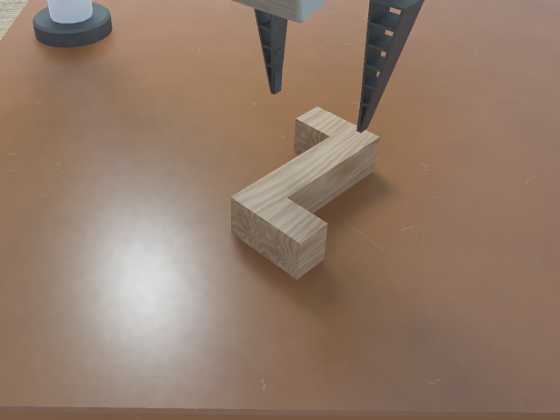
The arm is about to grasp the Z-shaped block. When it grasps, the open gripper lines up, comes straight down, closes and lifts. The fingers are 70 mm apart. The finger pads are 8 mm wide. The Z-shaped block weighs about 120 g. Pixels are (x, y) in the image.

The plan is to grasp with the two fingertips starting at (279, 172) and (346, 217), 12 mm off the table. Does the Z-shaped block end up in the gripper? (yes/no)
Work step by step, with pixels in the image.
Way in: clear.
The fingers overlap it by 22 mm from their tips.
Width at the pads: 28 mm
Once gripped, the pads press on it head-on.
Weight: about 120 g
Center of mass: (308, 182), 3 mm horizontally from the middle of where it's gripped
The pads can hold that.
Answer: yes
